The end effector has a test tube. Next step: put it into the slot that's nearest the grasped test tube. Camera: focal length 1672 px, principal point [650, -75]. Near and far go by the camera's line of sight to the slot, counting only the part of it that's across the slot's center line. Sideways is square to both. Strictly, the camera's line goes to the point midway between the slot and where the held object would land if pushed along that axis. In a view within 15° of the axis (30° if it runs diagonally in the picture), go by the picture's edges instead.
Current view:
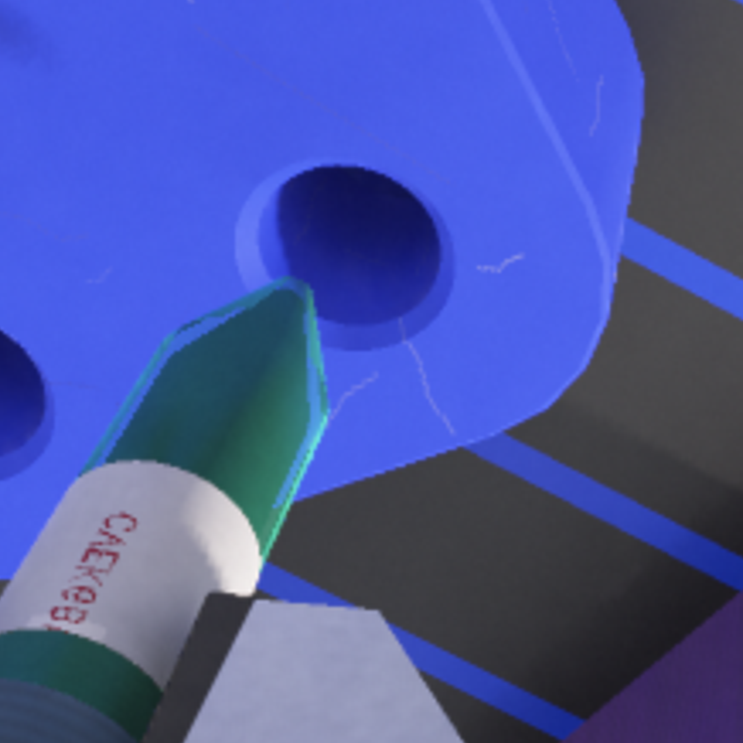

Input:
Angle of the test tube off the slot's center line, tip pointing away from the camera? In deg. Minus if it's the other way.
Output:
-4
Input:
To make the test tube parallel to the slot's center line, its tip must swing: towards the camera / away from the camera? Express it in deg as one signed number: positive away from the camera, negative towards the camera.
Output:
4
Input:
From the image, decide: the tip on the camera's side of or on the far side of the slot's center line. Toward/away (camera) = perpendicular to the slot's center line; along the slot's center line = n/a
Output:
Camera's side
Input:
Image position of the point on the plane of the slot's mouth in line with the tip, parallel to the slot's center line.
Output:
[336, 203]
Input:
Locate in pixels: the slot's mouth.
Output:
[344, 256]
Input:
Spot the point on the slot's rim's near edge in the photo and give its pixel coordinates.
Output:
[379, 183]
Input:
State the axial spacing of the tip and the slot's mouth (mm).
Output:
9 mm
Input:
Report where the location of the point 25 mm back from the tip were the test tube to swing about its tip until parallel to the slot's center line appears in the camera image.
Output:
[106, 670]
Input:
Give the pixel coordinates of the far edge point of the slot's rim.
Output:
[311, 326]
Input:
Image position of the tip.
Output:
[291, 293]
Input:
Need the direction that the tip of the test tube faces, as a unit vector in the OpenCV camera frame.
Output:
[0.12, -0.40, 0.91]
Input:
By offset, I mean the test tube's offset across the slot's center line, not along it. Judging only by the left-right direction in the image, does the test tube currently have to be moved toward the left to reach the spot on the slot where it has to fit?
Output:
No
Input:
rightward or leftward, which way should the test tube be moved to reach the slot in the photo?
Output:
rightward
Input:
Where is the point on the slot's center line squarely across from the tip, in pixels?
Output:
[301, 350]
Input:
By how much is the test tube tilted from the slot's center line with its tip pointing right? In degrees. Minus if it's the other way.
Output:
1
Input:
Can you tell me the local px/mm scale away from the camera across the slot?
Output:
14.8
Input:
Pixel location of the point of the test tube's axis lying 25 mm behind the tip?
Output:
[80, 690]
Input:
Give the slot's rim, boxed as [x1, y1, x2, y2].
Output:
[252, 173, 437, 336]
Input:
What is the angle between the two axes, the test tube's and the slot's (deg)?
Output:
4°
